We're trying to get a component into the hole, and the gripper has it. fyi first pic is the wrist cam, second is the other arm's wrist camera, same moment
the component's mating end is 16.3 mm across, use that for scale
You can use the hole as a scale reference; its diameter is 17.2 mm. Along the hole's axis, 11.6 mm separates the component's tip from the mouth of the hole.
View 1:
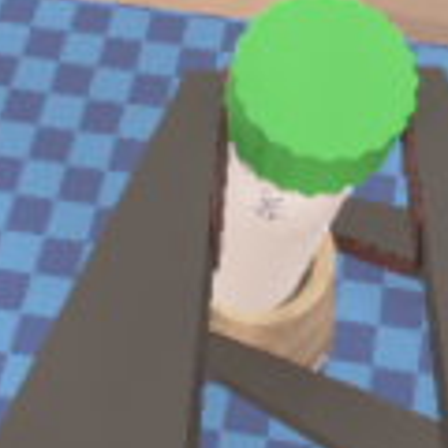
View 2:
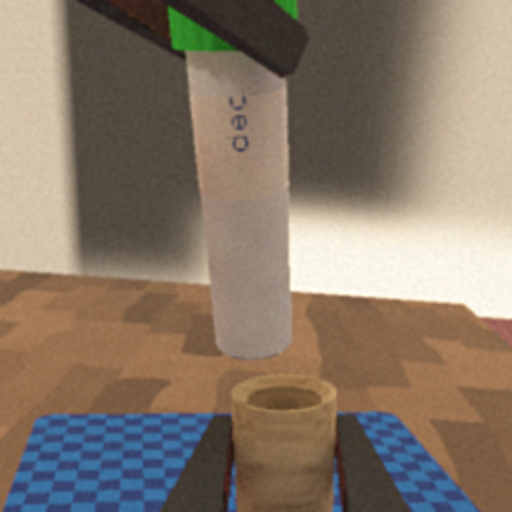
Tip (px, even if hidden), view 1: [248, 262]
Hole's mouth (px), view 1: [262, 255]
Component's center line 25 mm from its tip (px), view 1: [271, 205]
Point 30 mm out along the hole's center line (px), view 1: [253, 171]
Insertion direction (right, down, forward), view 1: [0.02, 0.50, 0.87]
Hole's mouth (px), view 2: [284, 391]
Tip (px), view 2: [254, 343]
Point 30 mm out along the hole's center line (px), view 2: [283, 254]
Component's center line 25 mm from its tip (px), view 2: [246, 227]
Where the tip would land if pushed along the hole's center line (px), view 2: [255, 393]
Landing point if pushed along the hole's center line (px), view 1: [252, 291]

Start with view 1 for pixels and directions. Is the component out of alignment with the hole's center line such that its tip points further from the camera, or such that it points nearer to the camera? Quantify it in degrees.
7° further

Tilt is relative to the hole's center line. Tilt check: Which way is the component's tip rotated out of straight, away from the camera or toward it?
The tip is rotated 7° away from the camera.

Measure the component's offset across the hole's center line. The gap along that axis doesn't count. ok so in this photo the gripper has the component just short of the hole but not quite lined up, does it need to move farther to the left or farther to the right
farther to the right

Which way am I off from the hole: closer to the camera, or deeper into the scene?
Closer to the camera.

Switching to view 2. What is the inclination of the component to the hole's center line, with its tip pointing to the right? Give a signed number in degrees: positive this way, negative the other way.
2

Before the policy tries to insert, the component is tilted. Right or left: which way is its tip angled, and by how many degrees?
Right, 2 degrees
